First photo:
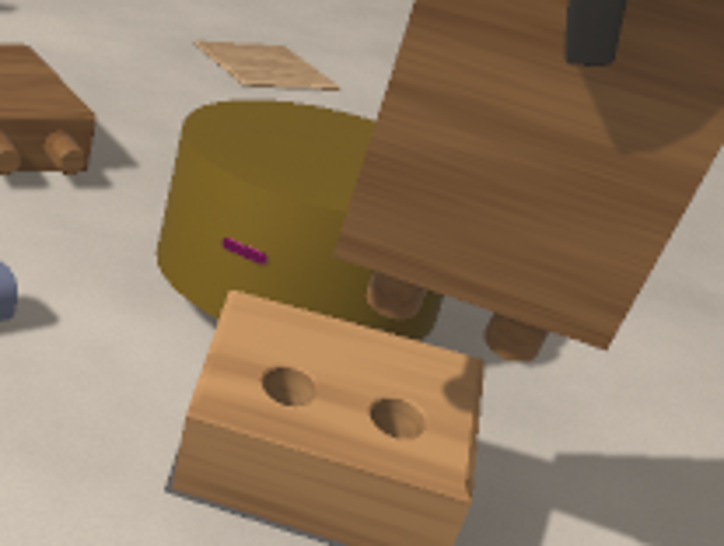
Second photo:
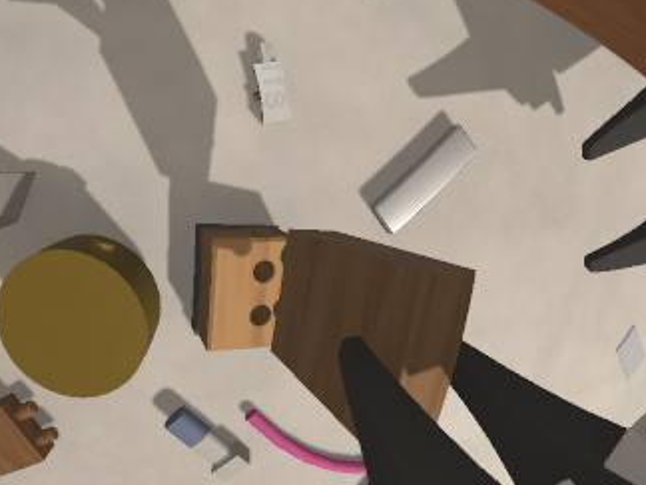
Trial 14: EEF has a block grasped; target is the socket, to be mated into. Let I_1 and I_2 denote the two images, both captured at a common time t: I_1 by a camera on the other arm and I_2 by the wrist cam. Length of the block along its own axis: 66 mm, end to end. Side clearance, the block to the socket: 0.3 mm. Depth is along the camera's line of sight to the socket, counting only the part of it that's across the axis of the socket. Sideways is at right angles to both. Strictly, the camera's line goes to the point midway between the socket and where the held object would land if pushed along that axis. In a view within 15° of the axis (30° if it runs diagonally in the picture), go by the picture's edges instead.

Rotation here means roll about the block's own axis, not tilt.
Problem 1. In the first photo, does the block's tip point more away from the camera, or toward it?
away
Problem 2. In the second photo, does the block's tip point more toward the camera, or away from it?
away
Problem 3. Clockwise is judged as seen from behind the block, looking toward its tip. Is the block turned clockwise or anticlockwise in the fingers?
clockwise
